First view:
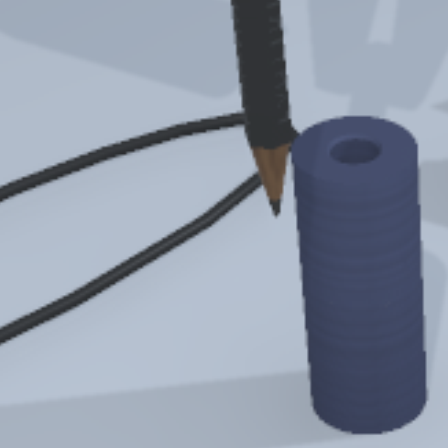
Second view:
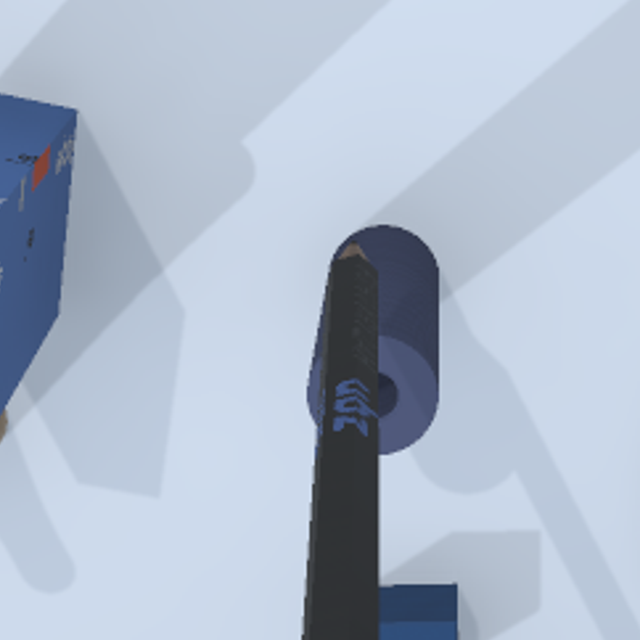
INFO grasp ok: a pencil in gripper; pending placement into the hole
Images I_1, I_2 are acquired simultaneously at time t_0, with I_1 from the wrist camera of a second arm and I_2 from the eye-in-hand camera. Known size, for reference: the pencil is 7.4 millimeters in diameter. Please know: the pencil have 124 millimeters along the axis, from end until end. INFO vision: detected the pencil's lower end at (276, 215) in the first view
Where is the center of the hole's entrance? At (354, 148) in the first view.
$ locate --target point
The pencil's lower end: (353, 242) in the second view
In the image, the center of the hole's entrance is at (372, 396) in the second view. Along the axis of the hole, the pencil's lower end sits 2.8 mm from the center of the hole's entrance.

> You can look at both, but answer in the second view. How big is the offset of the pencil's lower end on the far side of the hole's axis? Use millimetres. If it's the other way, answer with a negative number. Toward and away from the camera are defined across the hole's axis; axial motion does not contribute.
-25.0
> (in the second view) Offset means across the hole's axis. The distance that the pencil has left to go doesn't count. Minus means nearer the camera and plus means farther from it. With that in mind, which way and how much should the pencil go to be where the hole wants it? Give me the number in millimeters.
+25.0 mm
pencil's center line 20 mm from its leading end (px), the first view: (264, 96)
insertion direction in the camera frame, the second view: [0.02, -0.51, 0.86]
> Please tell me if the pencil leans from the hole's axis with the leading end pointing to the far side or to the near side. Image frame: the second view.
near side
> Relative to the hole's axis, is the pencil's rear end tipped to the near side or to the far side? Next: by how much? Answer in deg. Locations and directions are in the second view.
2 degrees to the far side
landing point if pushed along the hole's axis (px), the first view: (278, 230)
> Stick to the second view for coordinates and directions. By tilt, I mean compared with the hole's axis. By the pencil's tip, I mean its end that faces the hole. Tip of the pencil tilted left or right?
Left
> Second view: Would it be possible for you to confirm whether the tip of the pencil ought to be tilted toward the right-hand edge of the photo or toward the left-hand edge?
It ought to be tilted toward the right-hand edge.
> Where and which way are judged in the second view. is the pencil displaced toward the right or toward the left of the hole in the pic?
toward the left
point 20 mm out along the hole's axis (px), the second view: (366, 455)
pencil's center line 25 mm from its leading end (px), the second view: (351, 313)
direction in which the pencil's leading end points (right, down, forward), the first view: [-0.02, 0.79, 0.61]
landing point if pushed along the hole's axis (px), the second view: (354, 236)
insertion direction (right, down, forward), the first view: [-0.03, 0.76, 0.65]
